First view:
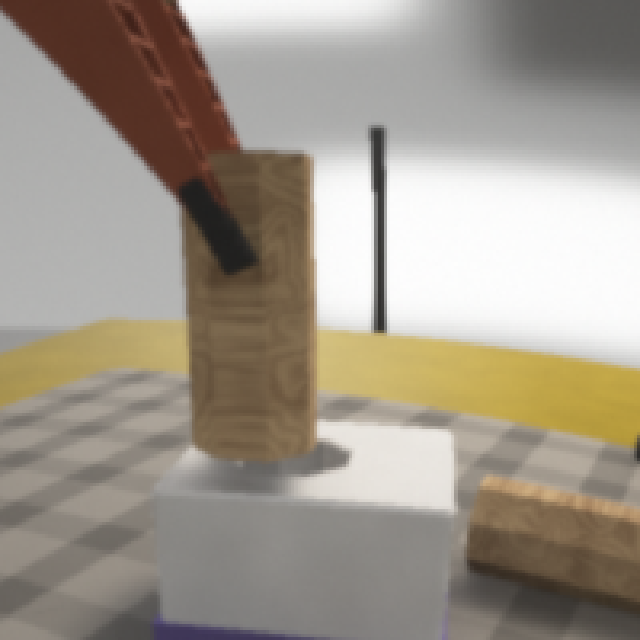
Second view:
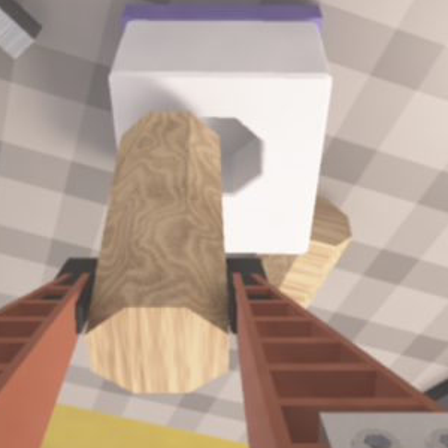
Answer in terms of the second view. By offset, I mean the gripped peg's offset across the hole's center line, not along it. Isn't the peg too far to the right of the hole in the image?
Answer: No
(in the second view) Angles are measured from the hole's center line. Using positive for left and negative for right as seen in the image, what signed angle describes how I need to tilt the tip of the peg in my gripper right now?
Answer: -3°
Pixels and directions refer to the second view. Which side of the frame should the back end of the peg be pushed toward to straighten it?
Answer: Left
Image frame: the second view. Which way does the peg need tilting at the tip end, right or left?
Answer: Right
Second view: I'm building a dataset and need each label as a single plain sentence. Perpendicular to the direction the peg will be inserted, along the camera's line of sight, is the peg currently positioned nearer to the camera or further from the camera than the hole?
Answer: It is positioned nearer to the camera.
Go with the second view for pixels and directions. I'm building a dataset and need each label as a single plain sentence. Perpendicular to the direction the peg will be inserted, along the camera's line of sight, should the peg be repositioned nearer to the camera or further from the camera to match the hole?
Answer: It should be repositioned further from the camera.
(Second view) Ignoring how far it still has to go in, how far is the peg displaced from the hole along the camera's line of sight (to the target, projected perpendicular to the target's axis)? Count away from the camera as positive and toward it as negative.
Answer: -6.5 mm
